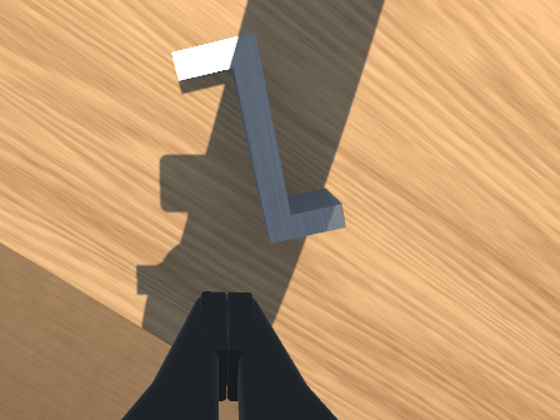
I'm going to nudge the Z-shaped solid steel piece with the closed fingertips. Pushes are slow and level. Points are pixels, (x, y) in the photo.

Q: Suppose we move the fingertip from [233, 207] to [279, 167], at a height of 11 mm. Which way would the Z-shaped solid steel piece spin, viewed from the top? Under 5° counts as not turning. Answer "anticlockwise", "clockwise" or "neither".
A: anticlockwise
